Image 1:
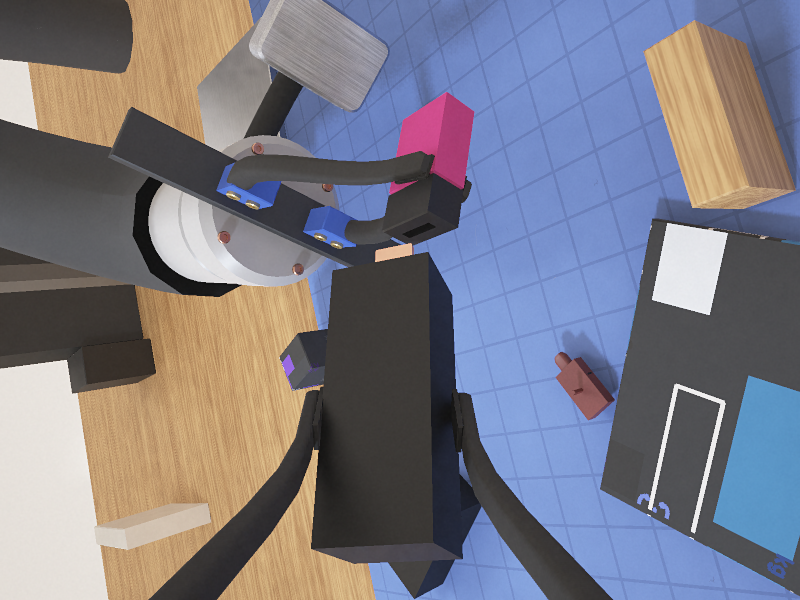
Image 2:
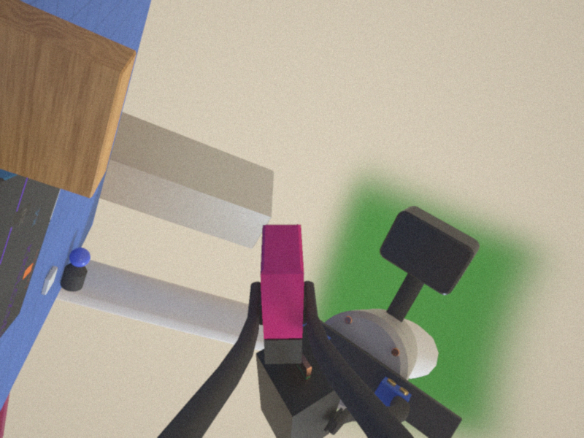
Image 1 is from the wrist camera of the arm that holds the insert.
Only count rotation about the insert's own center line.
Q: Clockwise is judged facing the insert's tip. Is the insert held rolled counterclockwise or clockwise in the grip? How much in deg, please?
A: 21° clockwise
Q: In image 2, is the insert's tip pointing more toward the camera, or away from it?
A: toward
